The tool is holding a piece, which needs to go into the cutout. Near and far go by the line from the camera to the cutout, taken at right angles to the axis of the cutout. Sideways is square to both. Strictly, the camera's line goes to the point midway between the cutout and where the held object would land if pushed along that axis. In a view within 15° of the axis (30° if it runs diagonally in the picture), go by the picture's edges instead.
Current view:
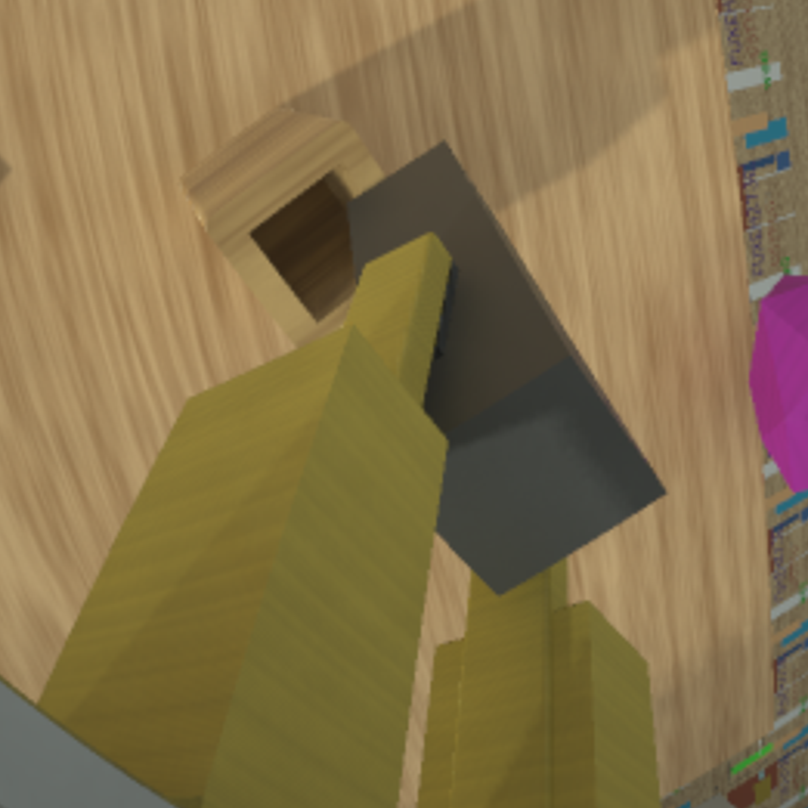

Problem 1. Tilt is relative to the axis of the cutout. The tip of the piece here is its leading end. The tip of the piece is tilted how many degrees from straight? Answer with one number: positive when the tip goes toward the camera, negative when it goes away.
-7°

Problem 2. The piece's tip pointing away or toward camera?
away

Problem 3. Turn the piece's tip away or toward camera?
toward

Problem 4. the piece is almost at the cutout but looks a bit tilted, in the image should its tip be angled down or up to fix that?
its tip should be angled down.

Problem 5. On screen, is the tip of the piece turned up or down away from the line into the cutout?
up

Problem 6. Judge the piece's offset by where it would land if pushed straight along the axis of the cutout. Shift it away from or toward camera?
Toward

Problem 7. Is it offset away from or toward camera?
Away

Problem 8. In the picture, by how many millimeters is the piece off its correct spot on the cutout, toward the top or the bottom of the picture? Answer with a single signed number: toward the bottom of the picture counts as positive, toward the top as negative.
-14 mm

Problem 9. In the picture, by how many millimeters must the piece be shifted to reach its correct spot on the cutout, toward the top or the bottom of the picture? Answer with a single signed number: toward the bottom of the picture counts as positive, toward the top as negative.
+14 mm

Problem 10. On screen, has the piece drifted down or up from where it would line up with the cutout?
Up
